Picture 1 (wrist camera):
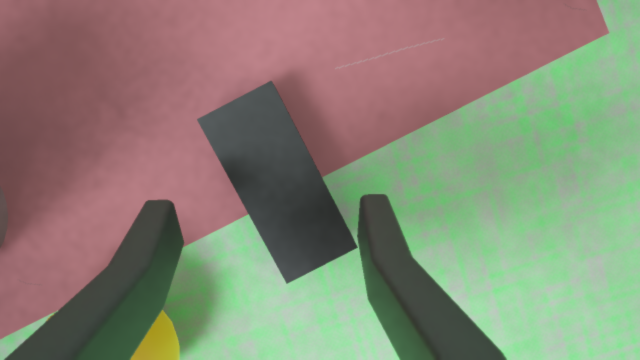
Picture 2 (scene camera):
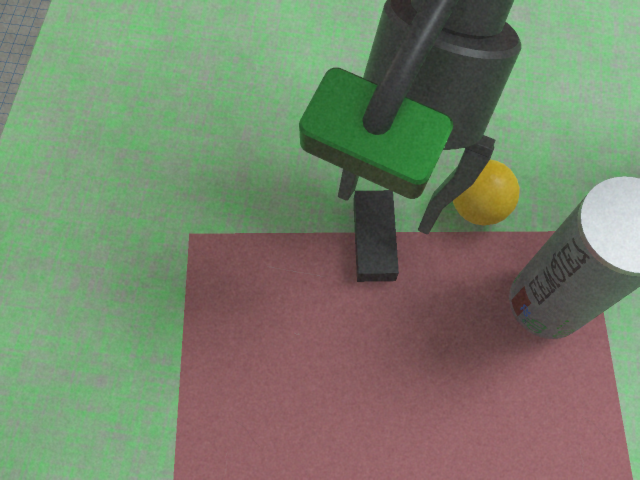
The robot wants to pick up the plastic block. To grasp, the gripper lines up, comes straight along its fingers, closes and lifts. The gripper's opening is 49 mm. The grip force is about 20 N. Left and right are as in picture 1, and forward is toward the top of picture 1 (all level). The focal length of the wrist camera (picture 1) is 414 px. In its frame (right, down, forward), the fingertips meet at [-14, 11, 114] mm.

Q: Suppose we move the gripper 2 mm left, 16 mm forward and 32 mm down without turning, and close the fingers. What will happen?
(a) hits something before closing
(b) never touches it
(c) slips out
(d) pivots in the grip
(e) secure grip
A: e

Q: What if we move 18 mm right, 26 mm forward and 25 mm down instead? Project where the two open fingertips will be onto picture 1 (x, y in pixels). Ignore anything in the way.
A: [255, 128] and [403, 125]

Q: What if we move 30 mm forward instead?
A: [175, 114] and [359, 110]
